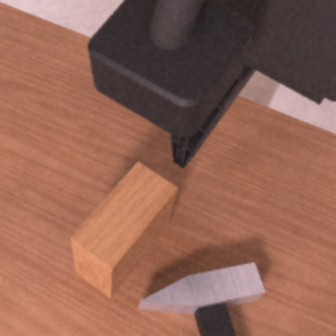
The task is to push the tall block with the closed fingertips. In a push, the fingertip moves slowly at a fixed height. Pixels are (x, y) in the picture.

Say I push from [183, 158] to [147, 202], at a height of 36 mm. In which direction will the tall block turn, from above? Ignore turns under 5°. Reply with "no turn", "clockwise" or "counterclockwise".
no turn
